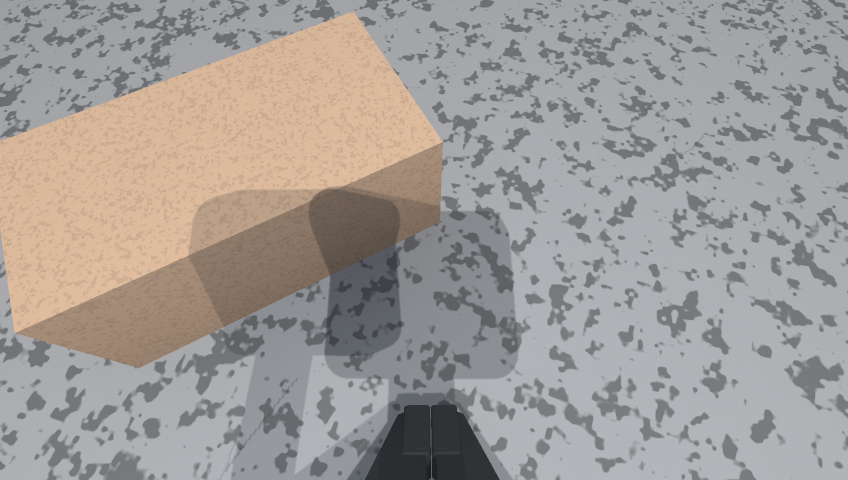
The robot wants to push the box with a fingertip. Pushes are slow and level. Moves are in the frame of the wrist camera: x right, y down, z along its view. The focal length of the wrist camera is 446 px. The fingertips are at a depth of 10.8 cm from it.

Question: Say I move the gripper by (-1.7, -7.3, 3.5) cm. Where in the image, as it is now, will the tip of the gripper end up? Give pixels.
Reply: (374, 145)

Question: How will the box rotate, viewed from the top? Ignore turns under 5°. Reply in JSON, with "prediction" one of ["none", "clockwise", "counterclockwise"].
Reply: {"prediction": "counterclockwise"}

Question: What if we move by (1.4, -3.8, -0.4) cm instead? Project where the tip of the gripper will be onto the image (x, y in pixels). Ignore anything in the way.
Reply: (492, 262)
